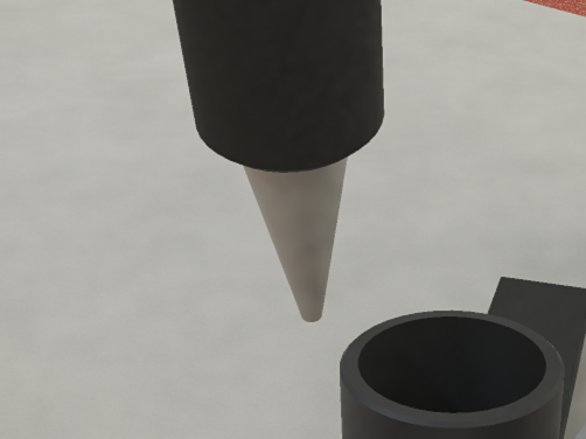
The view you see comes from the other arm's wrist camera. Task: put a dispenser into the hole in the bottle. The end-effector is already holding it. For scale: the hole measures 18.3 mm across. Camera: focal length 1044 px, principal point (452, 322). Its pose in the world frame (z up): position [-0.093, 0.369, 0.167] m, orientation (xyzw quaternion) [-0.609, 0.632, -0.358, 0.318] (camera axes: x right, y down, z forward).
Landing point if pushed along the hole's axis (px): (312, 323)
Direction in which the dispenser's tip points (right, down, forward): [-0.02, 0.69, 0.72]

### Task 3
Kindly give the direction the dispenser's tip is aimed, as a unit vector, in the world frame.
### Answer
[0.23, -0.02, -0.97]
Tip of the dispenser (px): (311, 315)
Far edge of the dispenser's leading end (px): (312, 307)
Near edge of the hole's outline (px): (459, 413)
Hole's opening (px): (452, 360)
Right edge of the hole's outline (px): (545, 359)

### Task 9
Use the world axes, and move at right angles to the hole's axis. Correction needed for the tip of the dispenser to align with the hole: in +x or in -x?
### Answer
-x
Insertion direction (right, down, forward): [-0.02, 0.88, 0.48]
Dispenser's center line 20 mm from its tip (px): (295, 157)

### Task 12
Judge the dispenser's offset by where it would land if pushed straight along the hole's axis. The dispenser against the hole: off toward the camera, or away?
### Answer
away

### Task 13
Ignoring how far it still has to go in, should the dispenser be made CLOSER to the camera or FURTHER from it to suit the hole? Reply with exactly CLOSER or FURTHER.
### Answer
CLOSER

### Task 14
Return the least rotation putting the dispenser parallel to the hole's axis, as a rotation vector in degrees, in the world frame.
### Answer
[1, 17, 0]

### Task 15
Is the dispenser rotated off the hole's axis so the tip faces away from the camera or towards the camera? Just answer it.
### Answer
Away
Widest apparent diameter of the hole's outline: 188 px
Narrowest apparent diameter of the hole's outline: 96 px
